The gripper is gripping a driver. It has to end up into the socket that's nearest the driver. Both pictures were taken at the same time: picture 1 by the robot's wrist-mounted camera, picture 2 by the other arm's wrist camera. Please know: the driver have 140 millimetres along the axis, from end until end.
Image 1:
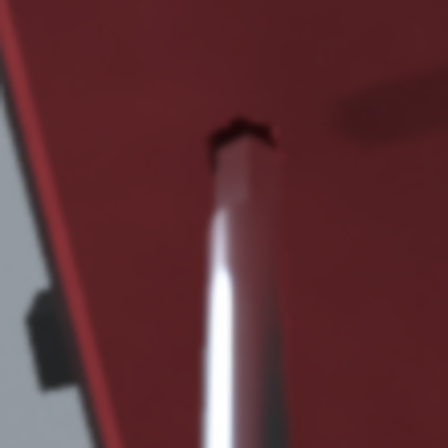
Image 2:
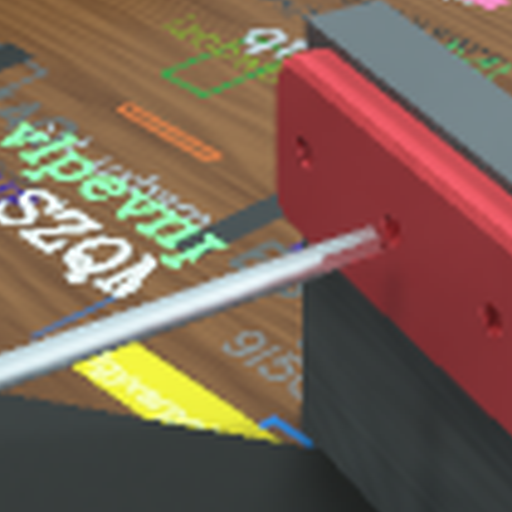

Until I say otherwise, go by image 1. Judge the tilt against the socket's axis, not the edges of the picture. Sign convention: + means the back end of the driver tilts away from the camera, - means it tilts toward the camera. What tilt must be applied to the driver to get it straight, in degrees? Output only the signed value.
+3
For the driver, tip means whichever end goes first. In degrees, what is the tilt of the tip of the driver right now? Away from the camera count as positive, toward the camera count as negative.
+3°
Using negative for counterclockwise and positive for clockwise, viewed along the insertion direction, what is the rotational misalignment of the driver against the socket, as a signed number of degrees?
+12°
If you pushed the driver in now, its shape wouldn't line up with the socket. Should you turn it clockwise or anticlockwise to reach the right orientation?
Turn it anticlockwise.
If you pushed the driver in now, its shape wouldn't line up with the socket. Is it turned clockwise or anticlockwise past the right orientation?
It's turned clockwise past it.
